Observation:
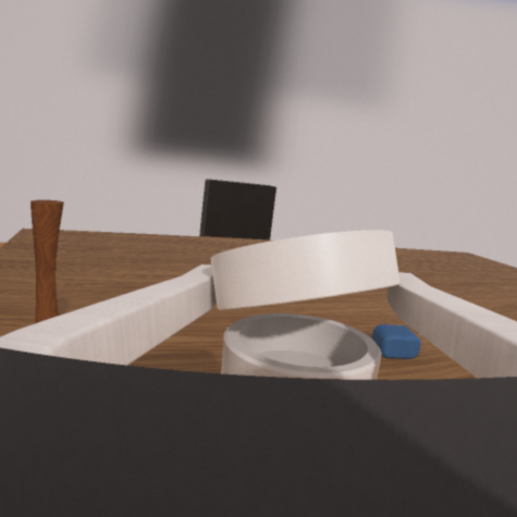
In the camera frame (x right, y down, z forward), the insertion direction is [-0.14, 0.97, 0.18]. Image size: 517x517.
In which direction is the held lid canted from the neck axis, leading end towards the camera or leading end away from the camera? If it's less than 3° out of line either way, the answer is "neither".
Towards
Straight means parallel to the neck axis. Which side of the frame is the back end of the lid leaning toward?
Left
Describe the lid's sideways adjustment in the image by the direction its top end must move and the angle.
Right, 16°
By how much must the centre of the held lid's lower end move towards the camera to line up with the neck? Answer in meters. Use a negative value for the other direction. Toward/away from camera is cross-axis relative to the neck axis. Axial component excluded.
0.0001
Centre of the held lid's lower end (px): (308, 297)
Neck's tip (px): (303, 338)
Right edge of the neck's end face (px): (378, 348)
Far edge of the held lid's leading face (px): (314, 294)
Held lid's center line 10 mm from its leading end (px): (304, 262)
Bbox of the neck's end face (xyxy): [227, 313, 378, 372]
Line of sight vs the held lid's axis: 89°
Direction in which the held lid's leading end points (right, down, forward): [0.14, 0.99, -0.05]
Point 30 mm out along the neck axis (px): (317, 238)
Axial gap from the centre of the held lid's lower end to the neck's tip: 0.0129 m
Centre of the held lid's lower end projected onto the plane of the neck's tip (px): (303, 338)
